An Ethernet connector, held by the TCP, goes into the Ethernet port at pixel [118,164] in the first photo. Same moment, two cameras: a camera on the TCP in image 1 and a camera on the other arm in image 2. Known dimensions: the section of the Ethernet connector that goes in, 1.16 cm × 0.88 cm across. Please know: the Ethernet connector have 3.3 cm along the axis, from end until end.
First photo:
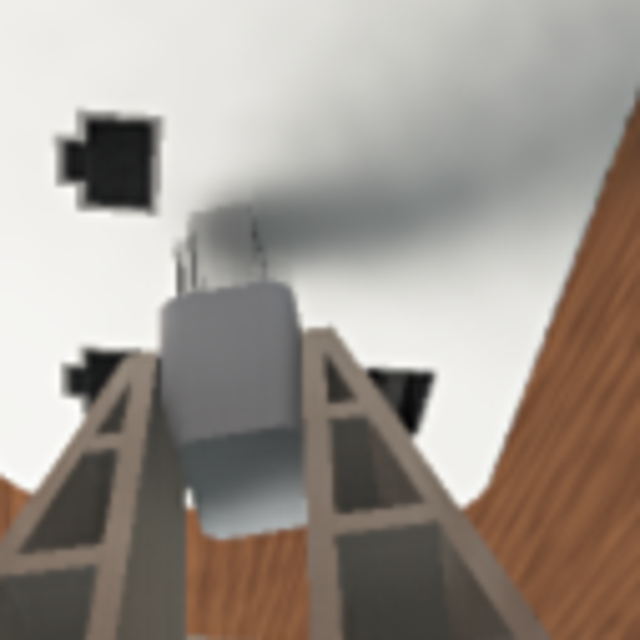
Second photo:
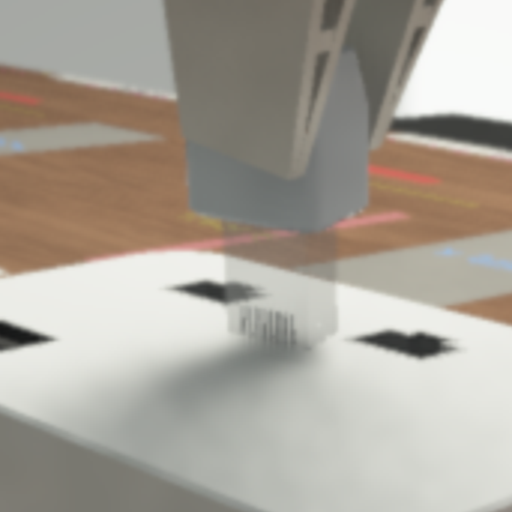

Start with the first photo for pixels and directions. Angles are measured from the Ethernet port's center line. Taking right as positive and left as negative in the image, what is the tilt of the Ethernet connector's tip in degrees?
-5°
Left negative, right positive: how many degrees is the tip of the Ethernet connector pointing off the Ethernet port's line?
-5°
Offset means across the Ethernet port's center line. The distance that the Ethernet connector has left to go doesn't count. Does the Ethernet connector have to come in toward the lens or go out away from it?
in
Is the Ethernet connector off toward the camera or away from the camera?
away from the camera
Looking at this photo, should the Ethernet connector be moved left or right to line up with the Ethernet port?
It should be moved left.
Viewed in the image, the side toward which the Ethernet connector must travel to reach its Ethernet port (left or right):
Left
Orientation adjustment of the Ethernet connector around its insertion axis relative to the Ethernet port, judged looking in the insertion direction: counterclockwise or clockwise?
clockwise
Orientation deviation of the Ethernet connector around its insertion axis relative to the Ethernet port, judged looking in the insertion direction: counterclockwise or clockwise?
counterclockwise
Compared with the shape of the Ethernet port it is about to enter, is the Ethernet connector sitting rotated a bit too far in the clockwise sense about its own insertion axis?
No
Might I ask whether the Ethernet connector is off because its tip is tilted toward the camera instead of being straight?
No
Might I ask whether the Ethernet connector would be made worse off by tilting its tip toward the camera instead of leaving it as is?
No
